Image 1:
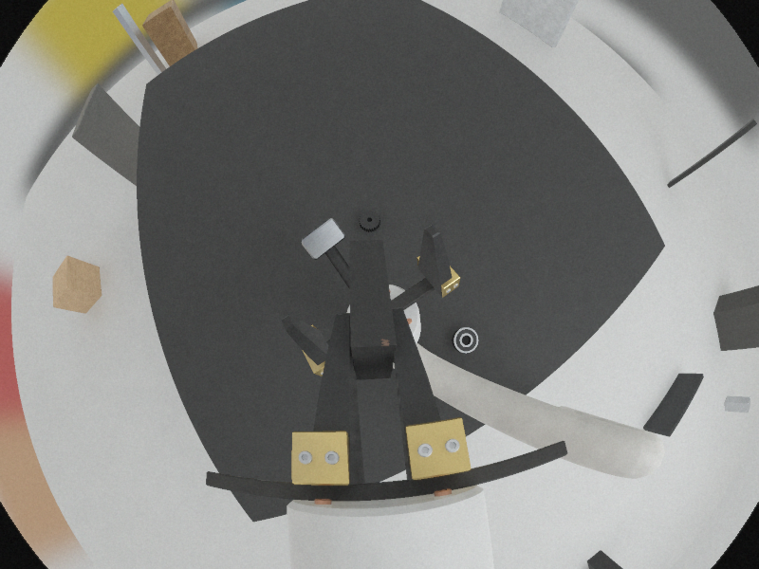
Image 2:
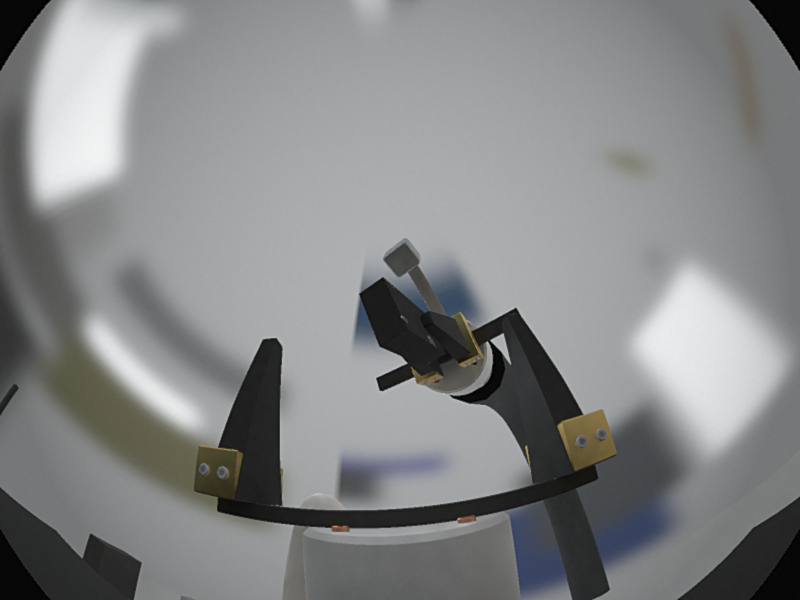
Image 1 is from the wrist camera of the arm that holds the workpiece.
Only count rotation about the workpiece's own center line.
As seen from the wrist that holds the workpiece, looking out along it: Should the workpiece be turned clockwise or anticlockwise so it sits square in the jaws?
anticlockwise
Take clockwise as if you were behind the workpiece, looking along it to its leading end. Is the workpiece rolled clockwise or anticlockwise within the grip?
clockwise
